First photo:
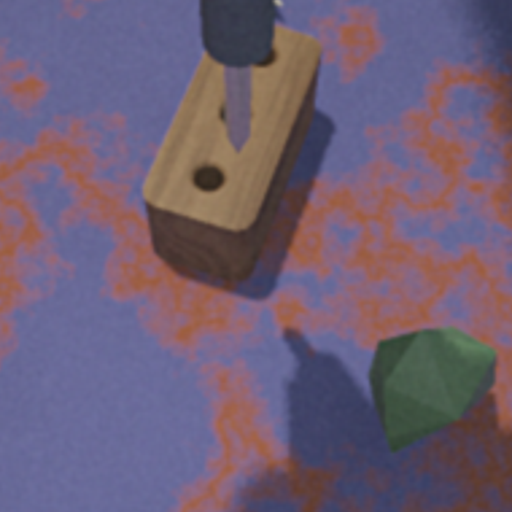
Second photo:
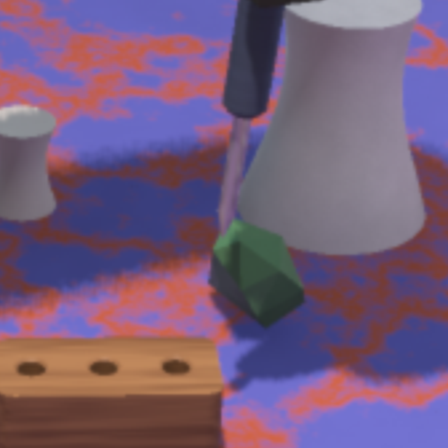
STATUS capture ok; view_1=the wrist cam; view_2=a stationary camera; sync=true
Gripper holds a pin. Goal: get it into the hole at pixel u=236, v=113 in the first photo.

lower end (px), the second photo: x=222, y=237
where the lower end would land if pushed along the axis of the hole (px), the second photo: x=215, y=341
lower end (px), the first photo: x=238, y=151
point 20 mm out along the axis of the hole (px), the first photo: x=236, y=63
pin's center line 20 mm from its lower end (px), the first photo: x=238, y=101
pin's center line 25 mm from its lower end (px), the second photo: x=235, y=158
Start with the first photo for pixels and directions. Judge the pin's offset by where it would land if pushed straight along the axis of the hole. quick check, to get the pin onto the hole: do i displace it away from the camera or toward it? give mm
away from the camera, 36 mm
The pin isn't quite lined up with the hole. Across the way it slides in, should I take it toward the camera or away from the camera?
away
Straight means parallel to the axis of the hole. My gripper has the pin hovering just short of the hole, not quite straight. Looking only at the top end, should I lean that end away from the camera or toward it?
Away from the camera.
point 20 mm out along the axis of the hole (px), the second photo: x=105, y=306
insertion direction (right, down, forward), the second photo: [-0.04, 0.84, 0.54]
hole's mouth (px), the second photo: x=103, y=365
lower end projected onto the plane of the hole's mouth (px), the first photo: x=238, y=232
